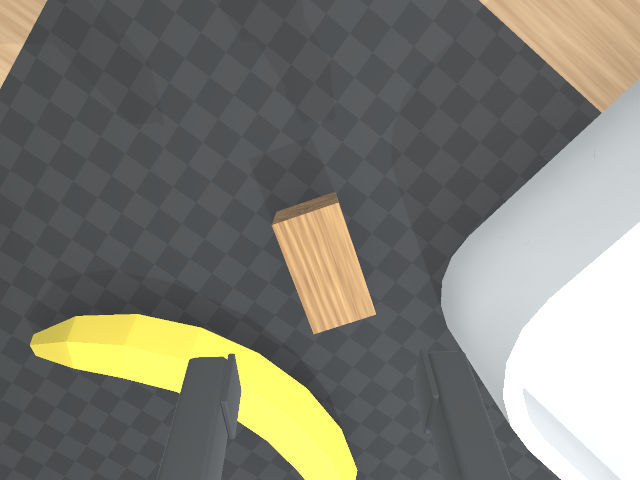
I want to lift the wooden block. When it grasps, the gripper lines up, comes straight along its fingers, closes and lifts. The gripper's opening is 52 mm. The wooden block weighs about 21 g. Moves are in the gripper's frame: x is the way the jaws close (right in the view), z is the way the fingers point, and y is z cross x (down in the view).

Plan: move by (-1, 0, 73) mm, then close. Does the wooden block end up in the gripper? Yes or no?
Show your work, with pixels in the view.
Open fingertips: (258, 230) and (380, 227)
Their height above the table: 13 mm
Way in: clear.
The fingers overlap it by 16 mm from their tips.
Width at the pads: 34 mm
Once gripped, the pads press on it head-on.
Weight: about 21 g
Center of mass: (324, 261)
The pads can hold that.
Answer: Yes

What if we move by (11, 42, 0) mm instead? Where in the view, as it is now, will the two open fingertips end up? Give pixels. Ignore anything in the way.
(285, 446) and (434, 442)

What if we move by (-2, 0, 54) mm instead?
(251, 258) and (384, 255)
